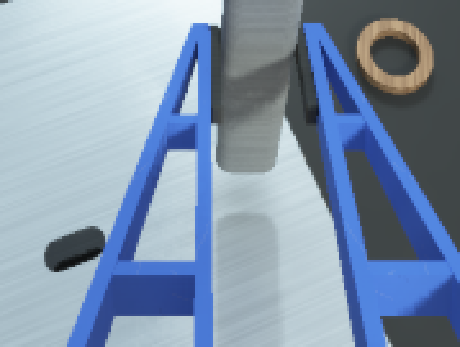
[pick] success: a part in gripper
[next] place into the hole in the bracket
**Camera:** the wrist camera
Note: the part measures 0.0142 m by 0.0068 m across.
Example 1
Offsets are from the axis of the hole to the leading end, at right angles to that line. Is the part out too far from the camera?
Yes

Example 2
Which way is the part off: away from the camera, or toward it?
away

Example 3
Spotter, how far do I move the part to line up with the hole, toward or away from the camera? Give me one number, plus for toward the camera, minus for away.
+10.3 mm

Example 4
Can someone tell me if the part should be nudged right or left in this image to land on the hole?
It should be nudged left.

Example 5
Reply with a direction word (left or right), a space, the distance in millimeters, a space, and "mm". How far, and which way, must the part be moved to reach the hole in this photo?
left 41.9 mm

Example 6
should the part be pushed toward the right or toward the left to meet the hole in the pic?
toward the left

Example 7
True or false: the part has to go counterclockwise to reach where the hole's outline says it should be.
True.

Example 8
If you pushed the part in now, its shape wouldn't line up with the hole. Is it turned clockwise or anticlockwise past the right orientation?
It's turned clockwise past it.

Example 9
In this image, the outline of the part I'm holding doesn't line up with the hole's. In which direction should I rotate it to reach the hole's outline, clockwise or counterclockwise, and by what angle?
Counterclockwise, 20.8°.
